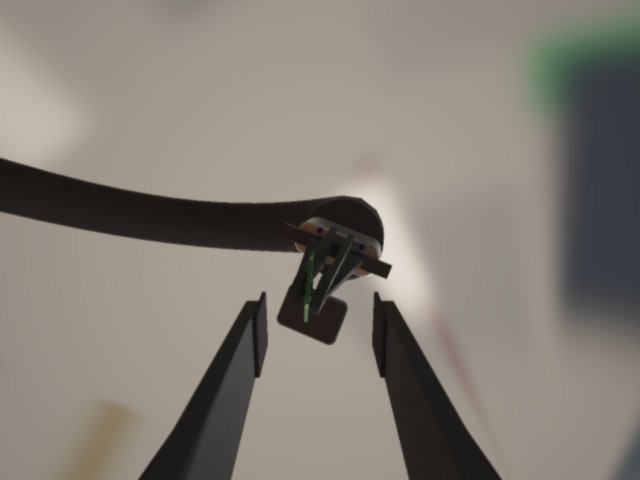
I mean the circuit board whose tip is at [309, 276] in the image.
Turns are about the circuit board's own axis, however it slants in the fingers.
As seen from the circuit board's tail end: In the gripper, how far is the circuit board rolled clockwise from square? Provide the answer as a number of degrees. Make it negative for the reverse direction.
17

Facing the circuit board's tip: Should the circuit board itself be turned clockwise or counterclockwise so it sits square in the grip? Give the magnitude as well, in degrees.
17° clockwise
